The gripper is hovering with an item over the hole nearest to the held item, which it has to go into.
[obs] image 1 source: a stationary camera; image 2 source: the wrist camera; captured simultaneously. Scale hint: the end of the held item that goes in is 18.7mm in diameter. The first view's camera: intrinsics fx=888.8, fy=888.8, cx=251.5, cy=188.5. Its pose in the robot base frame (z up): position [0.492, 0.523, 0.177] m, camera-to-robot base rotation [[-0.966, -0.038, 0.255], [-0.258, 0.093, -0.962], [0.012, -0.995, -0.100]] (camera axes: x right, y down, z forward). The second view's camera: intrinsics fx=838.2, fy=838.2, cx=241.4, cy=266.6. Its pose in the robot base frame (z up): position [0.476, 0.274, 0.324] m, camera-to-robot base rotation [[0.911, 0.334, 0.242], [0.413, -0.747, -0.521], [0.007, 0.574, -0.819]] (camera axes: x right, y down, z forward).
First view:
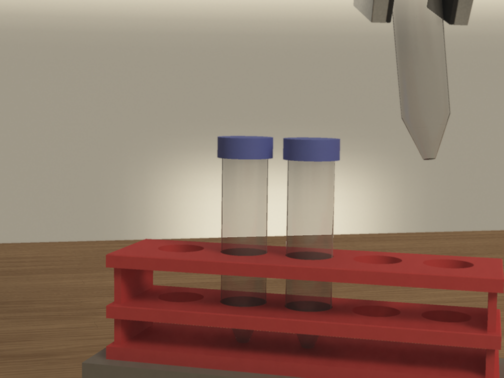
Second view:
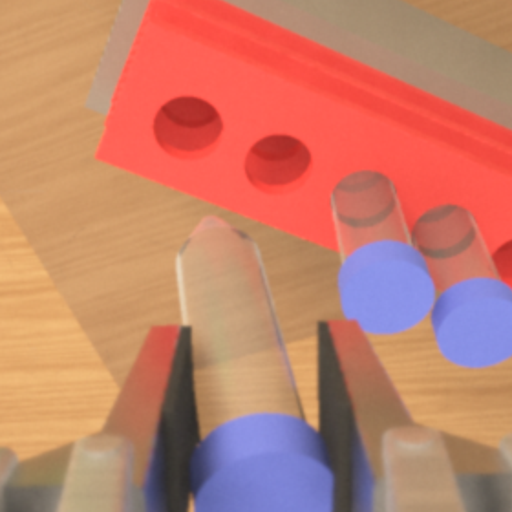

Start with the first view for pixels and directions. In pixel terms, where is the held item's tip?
(429, 159)
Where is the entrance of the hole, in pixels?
(448, 263)
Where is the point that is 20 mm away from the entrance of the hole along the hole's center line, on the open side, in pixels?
(450, 212)
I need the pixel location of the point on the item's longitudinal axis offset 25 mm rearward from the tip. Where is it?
(424, 94)
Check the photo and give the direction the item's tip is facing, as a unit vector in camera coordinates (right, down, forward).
[0.11, 0.98, 0.14]
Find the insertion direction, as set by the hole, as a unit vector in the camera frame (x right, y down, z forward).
[-0.01, 0.99, 0.10]
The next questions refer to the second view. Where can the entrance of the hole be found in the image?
(188, 128)
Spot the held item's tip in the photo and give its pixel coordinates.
(210, 224)
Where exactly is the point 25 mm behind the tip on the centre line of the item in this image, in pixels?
(222, 284)
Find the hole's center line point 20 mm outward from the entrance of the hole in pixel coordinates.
(184, 163)
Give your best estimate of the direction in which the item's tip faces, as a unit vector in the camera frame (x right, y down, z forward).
[-0.13, -0.55, 0.82]
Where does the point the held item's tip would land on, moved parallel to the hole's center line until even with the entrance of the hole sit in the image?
(214, 146)
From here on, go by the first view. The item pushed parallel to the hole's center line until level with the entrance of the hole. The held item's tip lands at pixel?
(426, 261)
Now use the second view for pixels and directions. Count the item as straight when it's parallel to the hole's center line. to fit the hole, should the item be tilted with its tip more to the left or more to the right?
right
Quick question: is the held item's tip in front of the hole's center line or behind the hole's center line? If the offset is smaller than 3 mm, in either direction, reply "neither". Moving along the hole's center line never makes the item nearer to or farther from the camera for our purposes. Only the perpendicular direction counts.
Behind
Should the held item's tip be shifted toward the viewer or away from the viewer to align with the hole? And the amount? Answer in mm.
5 mm toward
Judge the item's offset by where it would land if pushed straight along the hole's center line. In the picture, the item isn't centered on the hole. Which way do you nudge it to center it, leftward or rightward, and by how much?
Leftward, 7 mm
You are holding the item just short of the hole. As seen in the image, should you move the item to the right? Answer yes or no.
No
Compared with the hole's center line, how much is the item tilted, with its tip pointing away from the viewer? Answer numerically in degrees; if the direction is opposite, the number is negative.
2
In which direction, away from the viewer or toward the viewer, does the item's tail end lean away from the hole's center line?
Toward
